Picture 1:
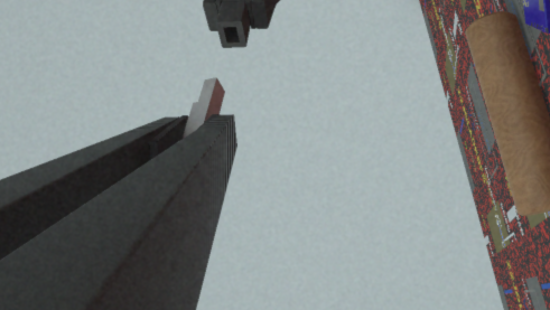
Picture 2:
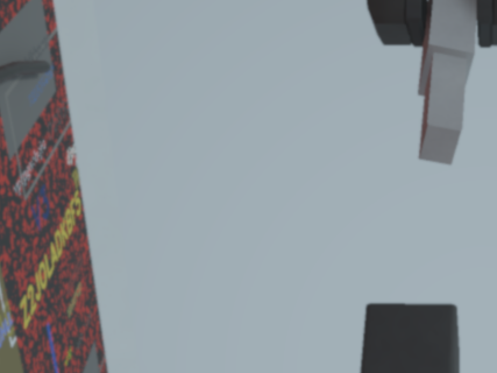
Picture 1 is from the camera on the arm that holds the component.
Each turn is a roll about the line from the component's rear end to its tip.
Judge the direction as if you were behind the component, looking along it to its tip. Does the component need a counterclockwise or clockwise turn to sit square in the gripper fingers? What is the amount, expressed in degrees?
Clockwise, 13 deg
